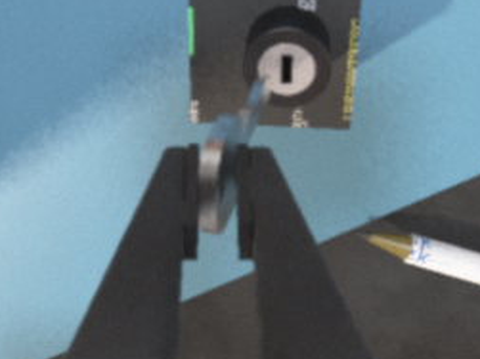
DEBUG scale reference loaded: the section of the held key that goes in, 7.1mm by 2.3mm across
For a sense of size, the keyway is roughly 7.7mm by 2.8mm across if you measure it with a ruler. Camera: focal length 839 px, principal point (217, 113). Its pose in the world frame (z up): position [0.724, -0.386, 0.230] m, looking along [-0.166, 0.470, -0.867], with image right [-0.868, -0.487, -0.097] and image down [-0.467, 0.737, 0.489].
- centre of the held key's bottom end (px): (266, 79)
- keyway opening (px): (286, 69)
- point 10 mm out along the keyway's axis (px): (285, 89)
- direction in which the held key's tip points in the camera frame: [0.26, -0.47, 0.84]
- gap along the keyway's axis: 3.8 mm
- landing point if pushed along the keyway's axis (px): (267, 71)

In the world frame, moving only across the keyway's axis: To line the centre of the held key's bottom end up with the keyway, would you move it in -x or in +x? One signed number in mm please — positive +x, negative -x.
-3.5

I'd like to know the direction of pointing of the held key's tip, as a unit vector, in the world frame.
[-0.14, -0.07, -0.99]

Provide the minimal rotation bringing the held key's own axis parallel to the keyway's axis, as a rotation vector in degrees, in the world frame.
[4, -8, 0]

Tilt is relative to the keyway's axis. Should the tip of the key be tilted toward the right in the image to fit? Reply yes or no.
no

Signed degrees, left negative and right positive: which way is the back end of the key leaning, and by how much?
-9°
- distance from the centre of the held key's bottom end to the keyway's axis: 4.6 mm
